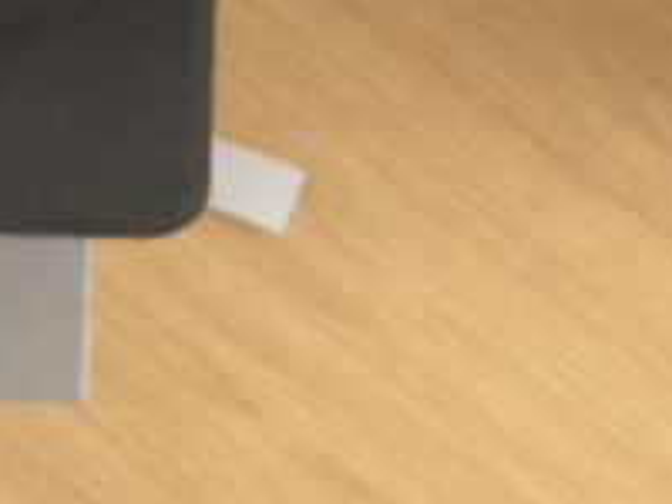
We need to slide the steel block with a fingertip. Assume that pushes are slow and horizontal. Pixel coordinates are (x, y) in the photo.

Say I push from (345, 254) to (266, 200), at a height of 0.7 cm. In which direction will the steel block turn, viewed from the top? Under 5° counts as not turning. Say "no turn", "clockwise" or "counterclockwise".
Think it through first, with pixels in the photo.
In the photo, it goes mostly left.
The center of mass is at (239, 181).
The push's line passes through the center of mass.
Pushing left, through the center of mass, slides it with almost no turn.
Answer: no turn
